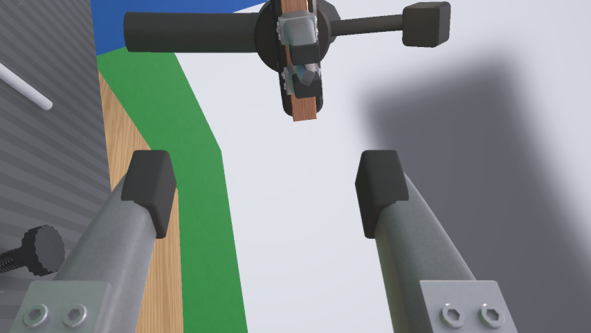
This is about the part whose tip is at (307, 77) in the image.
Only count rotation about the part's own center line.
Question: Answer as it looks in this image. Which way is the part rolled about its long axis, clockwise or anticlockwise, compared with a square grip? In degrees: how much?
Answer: clockwise, 29°
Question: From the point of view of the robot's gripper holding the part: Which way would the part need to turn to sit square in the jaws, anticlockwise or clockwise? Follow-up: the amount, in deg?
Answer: clockwise, 29°
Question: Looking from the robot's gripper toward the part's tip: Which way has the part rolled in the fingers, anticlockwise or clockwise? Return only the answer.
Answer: anticlockwise
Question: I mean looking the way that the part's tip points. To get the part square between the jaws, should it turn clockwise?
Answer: yes
